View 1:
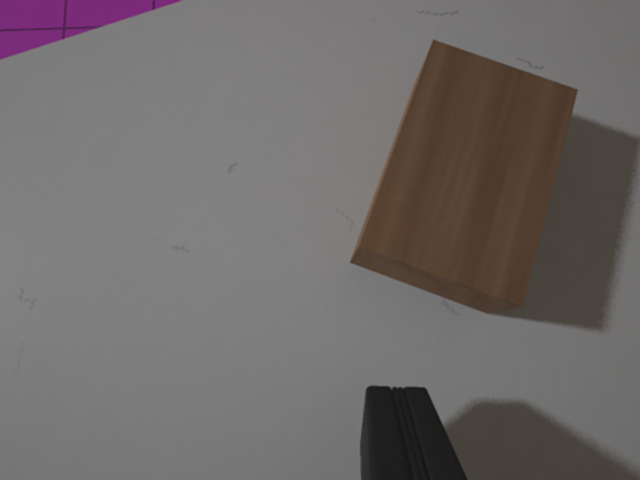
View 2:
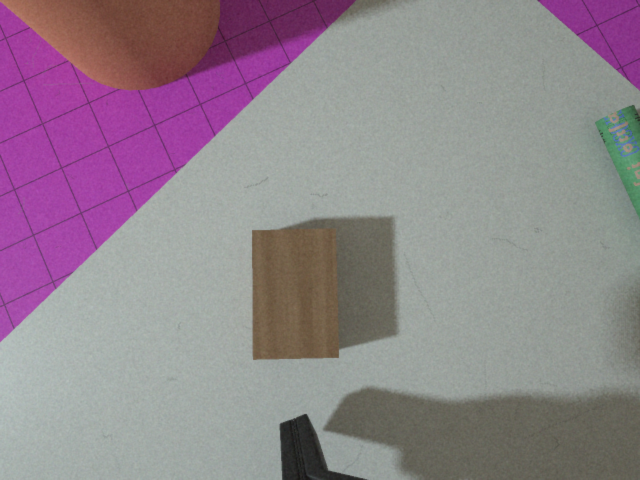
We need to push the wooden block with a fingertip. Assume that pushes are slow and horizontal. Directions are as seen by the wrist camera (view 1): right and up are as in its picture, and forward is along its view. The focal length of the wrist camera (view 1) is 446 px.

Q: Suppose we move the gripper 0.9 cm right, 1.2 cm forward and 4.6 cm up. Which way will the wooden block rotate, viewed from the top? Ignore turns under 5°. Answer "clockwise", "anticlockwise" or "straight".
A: clockwise
